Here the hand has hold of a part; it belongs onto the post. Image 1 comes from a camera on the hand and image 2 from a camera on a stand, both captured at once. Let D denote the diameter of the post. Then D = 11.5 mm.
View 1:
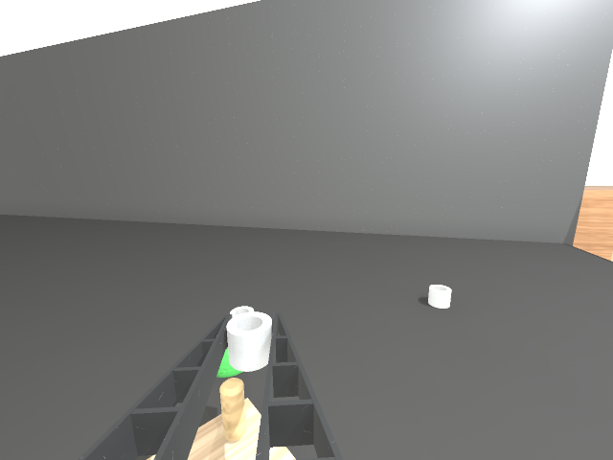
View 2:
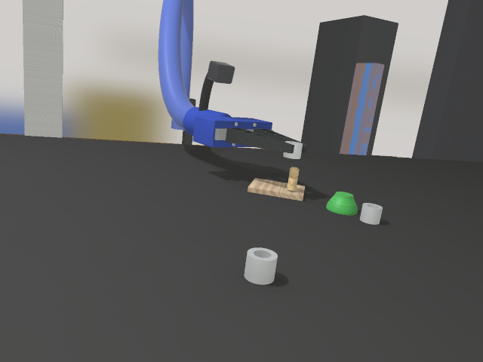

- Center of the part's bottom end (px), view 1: [251, 356]
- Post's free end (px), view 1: [231, 383]
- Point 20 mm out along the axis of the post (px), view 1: [228, 347]
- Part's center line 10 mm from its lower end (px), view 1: [250, 338]
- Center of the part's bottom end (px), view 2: [291, 157]
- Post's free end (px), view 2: [294, 167]
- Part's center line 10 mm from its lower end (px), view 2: [292, 149]
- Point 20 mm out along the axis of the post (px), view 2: [297, 151]
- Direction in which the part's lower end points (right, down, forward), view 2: [-0.12, 0.96, 0.25]
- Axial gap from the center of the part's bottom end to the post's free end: 13.8 mm
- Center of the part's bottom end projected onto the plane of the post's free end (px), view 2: [290, 168]
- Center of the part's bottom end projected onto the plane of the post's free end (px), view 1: [253, 380]
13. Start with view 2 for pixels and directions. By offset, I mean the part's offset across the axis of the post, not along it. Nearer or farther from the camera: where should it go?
farther
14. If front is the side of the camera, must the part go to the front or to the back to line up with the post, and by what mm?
To the back, 8.7 mm.
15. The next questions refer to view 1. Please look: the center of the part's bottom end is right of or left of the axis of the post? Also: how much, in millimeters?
Right, 10.5 mm
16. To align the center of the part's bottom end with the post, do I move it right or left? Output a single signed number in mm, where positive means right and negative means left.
-10.5
